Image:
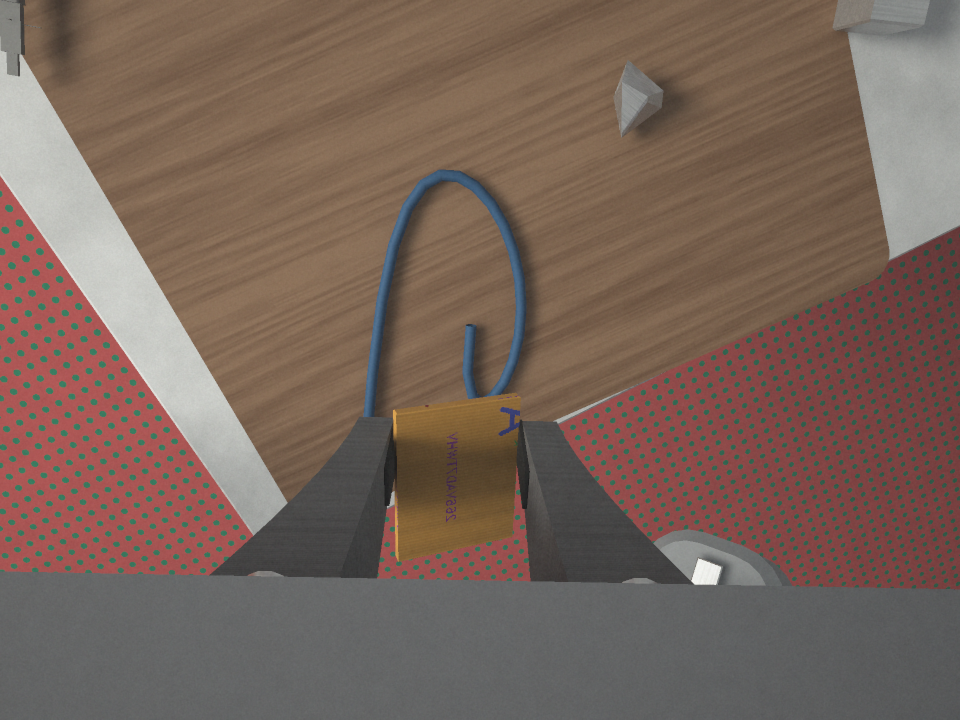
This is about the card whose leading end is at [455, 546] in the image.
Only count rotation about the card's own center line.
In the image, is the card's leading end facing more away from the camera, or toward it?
away
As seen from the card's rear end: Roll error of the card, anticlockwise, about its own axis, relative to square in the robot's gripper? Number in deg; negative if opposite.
20.3
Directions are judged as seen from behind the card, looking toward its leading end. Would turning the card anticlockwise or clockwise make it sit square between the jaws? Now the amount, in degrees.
clockwise, 20.3°
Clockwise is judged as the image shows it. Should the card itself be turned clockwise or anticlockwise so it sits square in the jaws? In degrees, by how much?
clockwise, 20.3°
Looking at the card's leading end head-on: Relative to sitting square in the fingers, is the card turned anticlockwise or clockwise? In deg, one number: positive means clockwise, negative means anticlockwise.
20.3
